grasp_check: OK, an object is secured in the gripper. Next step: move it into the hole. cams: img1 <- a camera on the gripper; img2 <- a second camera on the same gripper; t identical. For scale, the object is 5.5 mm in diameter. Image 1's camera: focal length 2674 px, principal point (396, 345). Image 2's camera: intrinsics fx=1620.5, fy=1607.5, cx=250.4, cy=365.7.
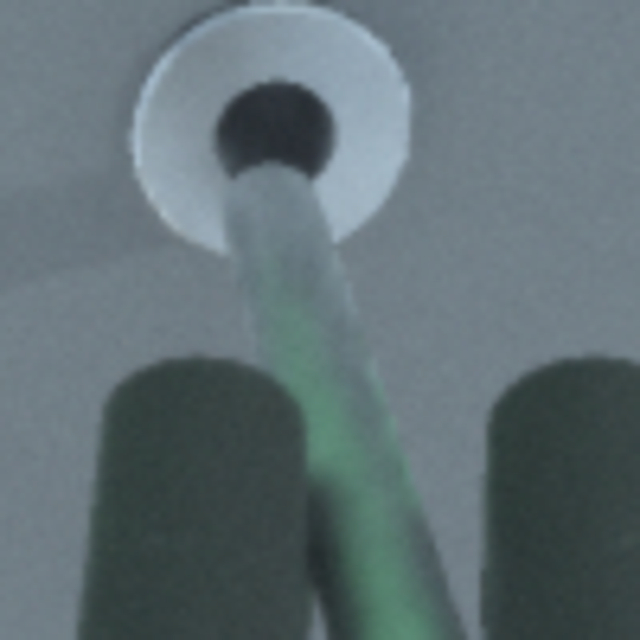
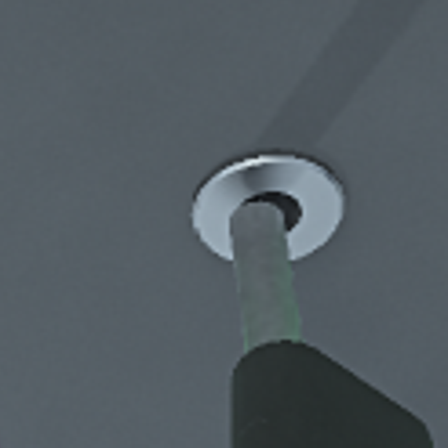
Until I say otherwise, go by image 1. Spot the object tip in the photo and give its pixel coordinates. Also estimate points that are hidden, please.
(269, 210)
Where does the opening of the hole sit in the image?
(275, 138)
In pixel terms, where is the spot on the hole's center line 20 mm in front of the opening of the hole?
(328, 305)
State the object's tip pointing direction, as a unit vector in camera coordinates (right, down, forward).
[-0.17, -0.47, 0.87]
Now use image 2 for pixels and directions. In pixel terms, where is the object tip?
(256, 221)
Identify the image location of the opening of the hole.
(269, 215)
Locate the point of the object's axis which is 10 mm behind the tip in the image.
(267, 295)
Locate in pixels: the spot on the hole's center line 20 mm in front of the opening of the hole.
(291, 366)
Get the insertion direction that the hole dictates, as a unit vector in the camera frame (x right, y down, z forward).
[-0.10, -0.77, 0.63]
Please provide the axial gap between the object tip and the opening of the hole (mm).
3.1 mm
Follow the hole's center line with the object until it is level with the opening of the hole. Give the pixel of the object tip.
(253, 199)
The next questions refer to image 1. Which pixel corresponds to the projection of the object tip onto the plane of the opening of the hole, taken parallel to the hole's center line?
(262, 186)
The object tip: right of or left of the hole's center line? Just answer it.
left
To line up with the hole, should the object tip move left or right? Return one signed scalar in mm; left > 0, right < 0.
-1.5
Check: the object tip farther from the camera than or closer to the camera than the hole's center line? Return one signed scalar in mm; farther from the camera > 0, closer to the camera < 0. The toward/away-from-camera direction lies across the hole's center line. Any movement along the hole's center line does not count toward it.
2.6
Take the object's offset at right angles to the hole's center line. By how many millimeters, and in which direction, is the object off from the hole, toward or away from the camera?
2.6 mm away from the camera
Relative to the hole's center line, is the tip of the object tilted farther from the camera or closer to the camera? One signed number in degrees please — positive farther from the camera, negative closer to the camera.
0.2
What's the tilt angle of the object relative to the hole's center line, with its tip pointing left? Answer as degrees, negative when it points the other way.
0.0
